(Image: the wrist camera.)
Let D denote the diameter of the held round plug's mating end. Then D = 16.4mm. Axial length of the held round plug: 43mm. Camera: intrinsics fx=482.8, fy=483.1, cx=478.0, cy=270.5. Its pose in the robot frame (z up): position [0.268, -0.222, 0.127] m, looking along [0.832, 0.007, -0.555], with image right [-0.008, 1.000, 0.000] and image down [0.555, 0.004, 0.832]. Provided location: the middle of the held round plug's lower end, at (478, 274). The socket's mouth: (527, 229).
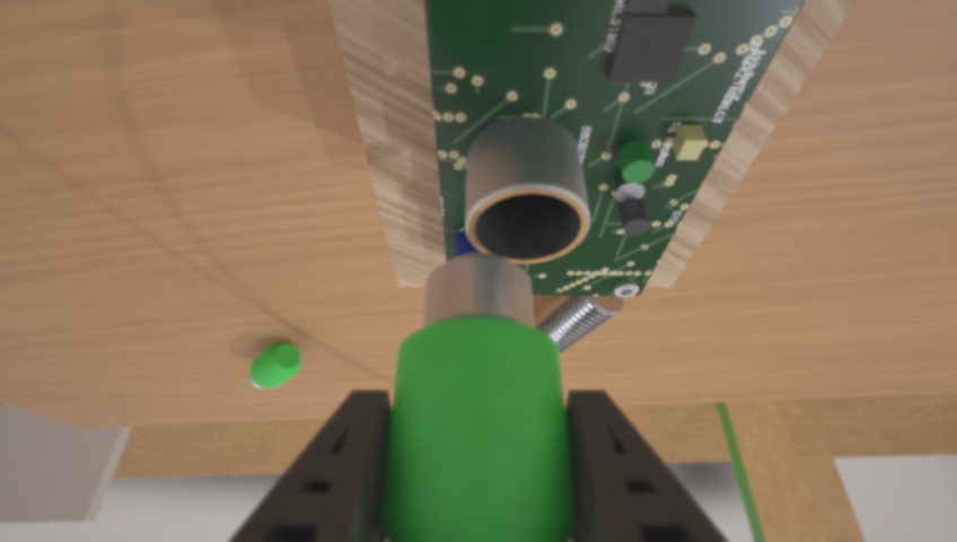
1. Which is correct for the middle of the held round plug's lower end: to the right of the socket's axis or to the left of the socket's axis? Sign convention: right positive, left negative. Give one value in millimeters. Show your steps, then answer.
Tip at (478, 274), socket at (527, 229)
Gap along the axis ≈ 5.6 mm
Pushed straight in, it lands at (478, 245)
Its miss has a component of 49.5 px left
Scale that way ≈ 6.21 px/mm
Offset = 49.5 / 6.21 = 8.0 mm
=> -8.0

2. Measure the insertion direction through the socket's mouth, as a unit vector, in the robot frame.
[0.00, 0.00, -1.00]

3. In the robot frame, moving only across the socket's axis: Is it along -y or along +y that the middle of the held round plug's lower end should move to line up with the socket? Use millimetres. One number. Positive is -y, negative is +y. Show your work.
Move right ≈ 8.0 mm, along [-0.07, 1.00, 0.00]
Move to the far side ≈ -3.7 mm, along [1.00, 0.07, 0.00]
y: 8.0 × 1.0 + -3.7 × 0.07 = 7.7 mm
=> -7.7

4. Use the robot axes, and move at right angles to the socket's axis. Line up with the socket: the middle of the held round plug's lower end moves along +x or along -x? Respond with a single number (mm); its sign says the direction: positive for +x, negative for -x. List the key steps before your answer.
Move right ≈ 8.0 mm, along [-0.07, 1.00, 0.00]
Move to the far side ≈ -3.7 mm, along [1.00, 0.07, 0.00]
x: 8.0 × -0.07 + -3.7 × 1.0 = -4.3 mm
=> -4.3

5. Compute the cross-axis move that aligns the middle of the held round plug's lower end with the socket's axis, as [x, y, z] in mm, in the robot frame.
[-4.2, 7.7, 0.0]

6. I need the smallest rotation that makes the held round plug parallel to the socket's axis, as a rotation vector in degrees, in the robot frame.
[0, 0, 0]

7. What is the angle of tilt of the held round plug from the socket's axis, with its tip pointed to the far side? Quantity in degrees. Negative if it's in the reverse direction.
0

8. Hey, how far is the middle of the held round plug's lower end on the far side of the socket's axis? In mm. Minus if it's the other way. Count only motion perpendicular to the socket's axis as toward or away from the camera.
3.7

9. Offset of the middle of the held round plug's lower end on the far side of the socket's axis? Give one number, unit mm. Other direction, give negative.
3.7
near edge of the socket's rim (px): (528, 192)
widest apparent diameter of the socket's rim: 107 px
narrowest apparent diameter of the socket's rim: 67 px
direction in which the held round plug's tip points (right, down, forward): [0.00, -0.83, 0.55]
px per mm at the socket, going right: 6.4
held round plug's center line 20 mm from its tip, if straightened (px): (478, 397)
